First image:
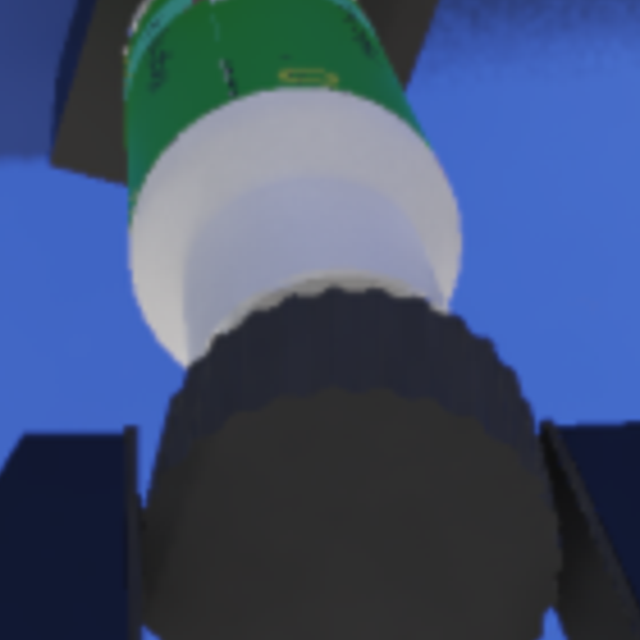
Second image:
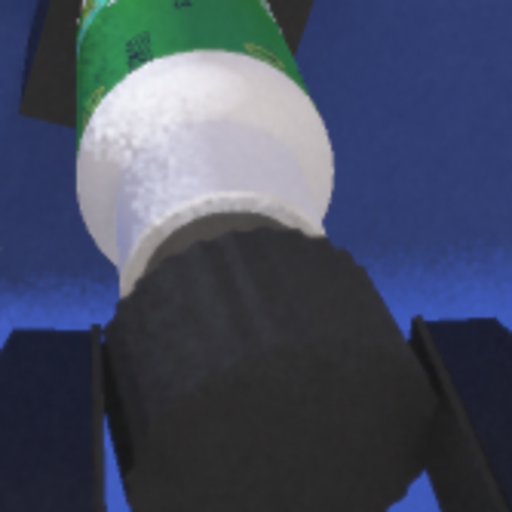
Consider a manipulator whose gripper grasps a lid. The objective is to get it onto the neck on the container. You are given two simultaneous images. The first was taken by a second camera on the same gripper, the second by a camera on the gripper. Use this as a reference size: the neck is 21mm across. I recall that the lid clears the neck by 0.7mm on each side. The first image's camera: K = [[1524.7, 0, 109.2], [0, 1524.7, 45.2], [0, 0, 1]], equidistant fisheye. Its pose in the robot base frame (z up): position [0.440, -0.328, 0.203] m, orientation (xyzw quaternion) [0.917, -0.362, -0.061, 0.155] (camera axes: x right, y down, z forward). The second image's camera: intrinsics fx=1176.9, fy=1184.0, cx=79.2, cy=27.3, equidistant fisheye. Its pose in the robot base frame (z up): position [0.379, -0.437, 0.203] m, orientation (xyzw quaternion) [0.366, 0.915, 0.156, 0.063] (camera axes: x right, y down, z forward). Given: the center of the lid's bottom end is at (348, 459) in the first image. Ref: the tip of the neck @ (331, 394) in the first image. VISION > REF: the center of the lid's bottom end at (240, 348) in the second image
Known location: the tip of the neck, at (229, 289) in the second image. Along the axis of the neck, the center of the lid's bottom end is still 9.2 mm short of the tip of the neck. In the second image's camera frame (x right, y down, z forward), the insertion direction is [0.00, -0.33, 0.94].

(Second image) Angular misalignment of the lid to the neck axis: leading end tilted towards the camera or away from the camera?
Towards
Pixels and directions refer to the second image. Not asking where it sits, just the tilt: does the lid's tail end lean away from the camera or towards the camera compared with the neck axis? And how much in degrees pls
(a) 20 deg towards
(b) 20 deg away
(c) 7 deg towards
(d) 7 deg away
d
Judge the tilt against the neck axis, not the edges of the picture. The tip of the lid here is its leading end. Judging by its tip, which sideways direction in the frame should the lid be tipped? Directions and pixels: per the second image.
Right
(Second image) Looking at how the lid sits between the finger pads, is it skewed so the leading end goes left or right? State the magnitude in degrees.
Left, 8 deg
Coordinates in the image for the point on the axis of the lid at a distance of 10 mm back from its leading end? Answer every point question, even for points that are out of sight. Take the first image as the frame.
(348, 535)
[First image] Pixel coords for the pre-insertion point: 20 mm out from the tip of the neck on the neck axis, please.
(370, 559)
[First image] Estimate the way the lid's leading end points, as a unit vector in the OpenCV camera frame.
[0.15, -0.24, 0.96]
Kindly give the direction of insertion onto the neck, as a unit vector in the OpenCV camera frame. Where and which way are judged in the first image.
[0.00, -0.33, 0.94]
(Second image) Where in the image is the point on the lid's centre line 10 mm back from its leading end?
(270, 423)
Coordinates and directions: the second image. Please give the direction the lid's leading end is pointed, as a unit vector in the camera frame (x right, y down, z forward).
[-0.15, -0.41, 0.90]
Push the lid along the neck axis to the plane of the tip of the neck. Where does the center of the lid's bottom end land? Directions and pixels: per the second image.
(229, 293)
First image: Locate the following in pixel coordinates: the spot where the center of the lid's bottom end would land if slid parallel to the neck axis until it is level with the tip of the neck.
(331, 389)
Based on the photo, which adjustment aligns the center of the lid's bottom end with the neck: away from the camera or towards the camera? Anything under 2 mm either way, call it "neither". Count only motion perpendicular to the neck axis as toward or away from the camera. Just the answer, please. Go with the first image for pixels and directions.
neither
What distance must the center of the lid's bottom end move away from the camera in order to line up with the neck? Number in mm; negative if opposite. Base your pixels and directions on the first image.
0.4
